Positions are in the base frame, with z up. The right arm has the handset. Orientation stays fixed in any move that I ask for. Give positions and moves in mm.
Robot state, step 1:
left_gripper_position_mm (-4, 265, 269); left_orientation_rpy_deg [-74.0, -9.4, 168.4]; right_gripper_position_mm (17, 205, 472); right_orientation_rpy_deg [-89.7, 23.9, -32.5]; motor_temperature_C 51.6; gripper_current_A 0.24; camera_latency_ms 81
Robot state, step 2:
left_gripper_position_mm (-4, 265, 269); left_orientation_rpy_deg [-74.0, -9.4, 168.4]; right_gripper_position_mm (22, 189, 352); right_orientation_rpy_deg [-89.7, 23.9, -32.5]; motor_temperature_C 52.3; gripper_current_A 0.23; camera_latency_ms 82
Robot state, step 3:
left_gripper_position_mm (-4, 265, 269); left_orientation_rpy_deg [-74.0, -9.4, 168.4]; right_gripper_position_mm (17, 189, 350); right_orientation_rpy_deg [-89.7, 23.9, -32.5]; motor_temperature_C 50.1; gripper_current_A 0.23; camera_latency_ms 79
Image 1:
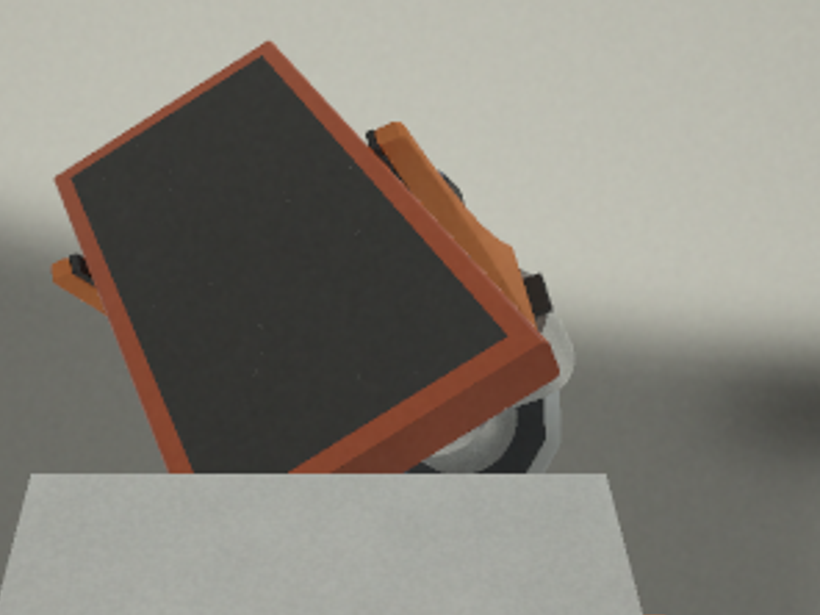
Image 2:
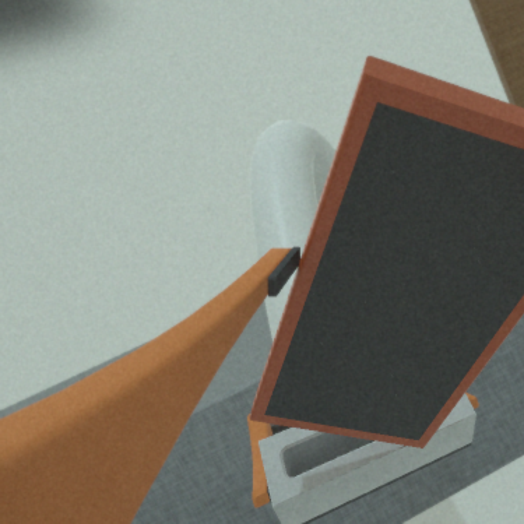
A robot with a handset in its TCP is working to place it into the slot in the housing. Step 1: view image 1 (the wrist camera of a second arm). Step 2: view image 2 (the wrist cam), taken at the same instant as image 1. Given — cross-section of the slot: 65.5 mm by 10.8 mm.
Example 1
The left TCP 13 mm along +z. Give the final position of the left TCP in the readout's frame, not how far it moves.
(-4, 265, 282)

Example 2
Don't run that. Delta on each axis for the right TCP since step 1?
(0, -16, -122)

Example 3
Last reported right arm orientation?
[-89.7, 23.9, -32.5]
